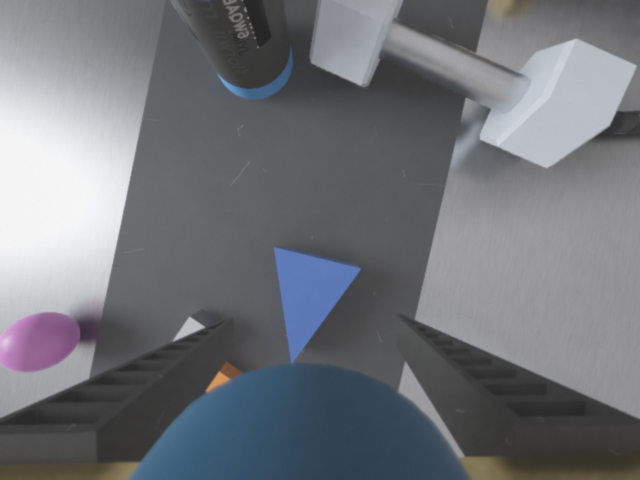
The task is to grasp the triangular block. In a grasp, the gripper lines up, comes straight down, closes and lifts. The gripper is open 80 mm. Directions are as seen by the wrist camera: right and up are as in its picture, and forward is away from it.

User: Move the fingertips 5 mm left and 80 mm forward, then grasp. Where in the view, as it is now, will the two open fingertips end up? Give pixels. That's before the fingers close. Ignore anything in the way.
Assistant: (262, 296) and (360, 295)

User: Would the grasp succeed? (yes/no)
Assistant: yes

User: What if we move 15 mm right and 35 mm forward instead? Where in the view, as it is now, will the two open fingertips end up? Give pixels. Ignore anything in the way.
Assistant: (276, 313) and (402, 310)

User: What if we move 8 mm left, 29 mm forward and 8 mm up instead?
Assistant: (236, 302) and (368, 299)

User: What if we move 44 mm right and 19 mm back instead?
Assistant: (324, 350) and (515, 346)

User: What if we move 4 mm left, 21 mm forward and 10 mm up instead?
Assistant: (240, 303) and (378, 300)
